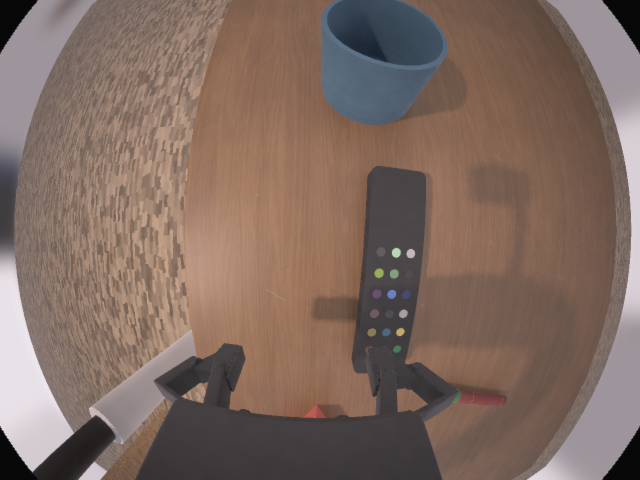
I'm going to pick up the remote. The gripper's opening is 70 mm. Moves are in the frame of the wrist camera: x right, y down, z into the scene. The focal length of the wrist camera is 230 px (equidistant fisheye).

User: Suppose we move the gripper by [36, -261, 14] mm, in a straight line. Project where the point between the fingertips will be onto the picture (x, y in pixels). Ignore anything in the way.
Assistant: [351, 15]

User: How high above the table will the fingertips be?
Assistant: 45 mm

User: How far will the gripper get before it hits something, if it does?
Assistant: About 161 mm
